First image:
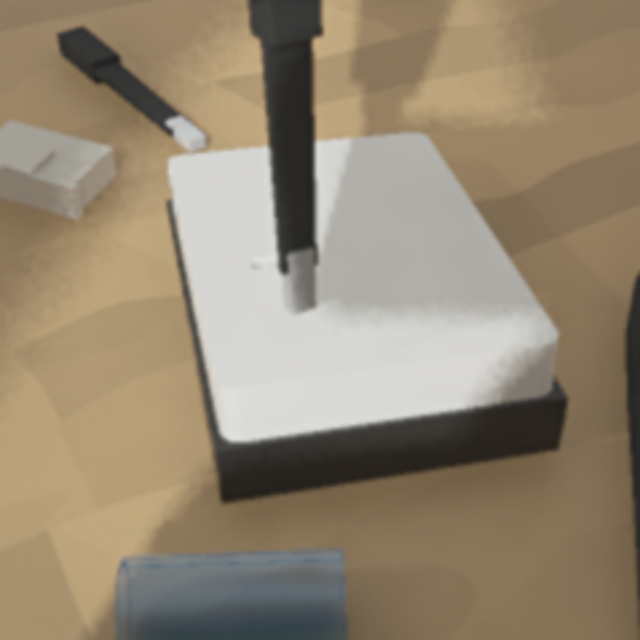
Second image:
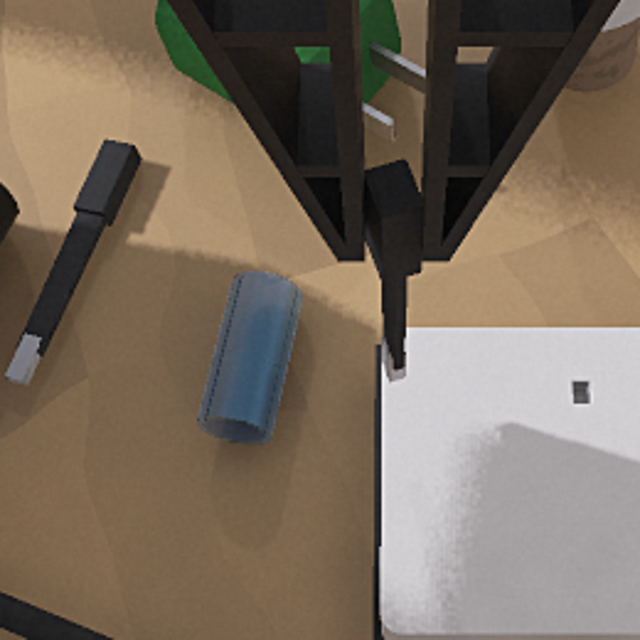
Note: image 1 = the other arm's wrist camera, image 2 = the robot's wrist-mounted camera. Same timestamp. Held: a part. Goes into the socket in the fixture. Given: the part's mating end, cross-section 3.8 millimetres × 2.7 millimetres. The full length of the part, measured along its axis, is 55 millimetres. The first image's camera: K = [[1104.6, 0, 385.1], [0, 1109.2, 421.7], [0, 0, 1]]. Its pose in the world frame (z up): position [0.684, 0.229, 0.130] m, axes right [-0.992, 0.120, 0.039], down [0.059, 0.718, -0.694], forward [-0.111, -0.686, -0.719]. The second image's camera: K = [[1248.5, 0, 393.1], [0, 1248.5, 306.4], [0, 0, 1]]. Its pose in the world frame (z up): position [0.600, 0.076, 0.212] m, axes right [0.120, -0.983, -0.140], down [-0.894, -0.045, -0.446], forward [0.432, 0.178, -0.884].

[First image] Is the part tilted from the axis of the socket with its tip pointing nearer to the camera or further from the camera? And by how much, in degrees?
0.0°
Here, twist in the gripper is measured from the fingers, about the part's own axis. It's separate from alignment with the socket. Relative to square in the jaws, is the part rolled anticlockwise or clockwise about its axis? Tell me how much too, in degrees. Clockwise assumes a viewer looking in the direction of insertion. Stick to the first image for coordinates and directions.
Can't tell exactly from this view: somewhere between 0.0° and 28.0° anticlockwise. I'd look again from closer, or from another side.
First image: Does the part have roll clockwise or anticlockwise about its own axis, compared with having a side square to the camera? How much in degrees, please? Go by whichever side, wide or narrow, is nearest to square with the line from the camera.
Unclear from this view: probably between 7.0° anticlockwise and 52.0° anticlockwise. I'd look again from closer, or from another side.
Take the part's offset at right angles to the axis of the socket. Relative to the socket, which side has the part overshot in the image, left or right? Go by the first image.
Right
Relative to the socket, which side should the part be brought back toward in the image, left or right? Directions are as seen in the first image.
Left
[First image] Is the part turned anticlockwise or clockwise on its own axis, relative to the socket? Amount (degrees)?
Unclear from this view: probably between 1.0° anticlockwise and 29.0° anticlockwise. I'd look again from closer, or from another side.
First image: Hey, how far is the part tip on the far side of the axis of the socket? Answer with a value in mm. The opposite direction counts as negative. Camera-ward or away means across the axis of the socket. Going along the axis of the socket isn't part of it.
-31
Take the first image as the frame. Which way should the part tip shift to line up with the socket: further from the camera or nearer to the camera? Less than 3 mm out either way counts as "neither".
further
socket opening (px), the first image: (263, 263)
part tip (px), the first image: (300, 307)
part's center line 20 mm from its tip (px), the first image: (293, 174)
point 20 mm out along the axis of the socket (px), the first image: (255, 150)
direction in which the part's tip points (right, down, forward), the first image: [-0.01, 0.79, 0.62]
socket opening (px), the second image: (581, 391)
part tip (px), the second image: (393, 370)
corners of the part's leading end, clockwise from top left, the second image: (381, 362), (397, 357), (405, 378), (389, 383)
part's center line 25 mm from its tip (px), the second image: (393, 299)
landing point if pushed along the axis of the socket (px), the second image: (393, 395)
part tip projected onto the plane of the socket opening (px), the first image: (303, 370)
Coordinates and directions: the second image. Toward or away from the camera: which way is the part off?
Toward the camera
